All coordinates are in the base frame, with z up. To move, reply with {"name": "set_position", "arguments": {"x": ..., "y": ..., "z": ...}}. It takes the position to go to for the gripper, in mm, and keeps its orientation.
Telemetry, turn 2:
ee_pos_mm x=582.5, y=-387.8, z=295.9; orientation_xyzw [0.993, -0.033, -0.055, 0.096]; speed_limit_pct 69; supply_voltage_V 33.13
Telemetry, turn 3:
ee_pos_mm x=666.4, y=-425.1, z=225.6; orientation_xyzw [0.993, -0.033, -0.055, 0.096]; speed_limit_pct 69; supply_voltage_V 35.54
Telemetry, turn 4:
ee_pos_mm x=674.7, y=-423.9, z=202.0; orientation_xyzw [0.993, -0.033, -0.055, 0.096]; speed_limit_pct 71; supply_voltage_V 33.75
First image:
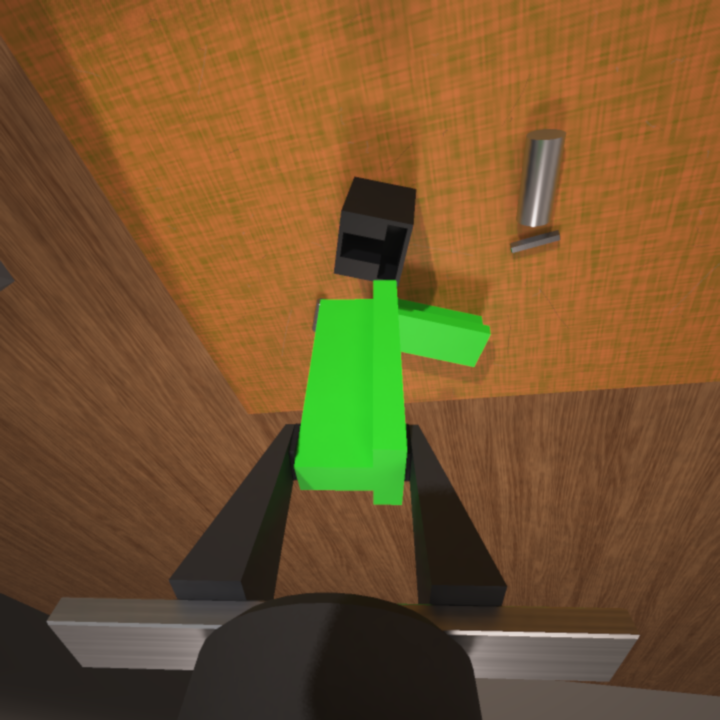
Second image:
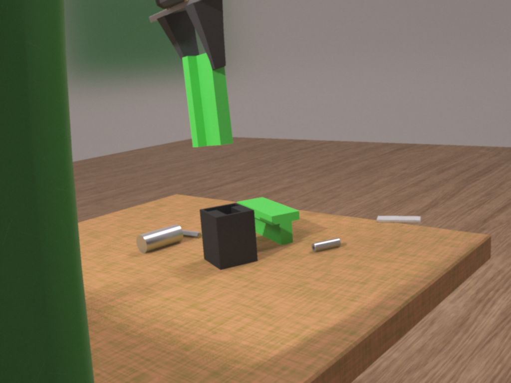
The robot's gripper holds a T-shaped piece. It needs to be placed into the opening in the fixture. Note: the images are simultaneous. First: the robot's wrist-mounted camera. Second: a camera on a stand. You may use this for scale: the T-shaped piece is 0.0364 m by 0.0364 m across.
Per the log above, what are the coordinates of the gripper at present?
x=674.7, y=-423.9, z=202.0

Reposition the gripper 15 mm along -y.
{"name": "set_position", "arguments": {"x": 674.7, "y": -438.9, "z": 202.0}}

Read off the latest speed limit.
71%
